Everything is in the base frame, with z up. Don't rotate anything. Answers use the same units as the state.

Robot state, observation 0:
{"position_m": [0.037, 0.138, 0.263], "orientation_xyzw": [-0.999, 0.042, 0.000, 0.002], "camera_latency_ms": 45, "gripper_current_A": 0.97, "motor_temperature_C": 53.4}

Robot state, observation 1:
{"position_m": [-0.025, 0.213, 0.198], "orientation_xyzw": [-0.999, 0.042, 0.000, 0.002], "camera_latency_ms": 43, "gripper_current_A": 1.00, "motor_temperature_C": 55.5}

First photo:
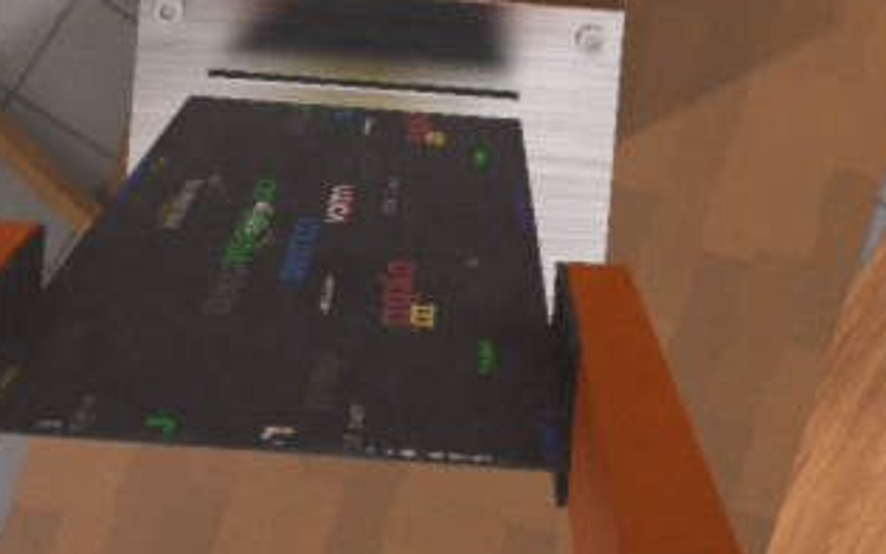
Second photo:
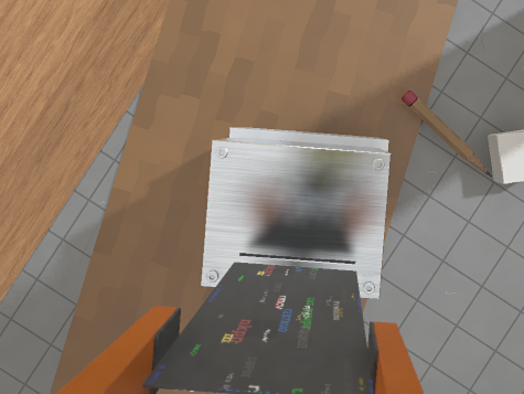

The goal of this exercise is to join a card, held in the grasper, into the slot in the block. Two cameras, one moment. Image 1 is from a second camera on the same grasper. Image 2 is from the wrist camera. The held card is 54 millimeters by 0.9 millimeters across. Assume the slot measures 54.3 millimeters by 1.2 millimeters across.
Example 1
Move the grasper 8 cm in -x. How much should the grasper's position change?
[-0.080, 0.000, 0.000]

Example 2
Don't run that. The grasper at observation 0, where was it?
[0.037, 0.138, 0.263]
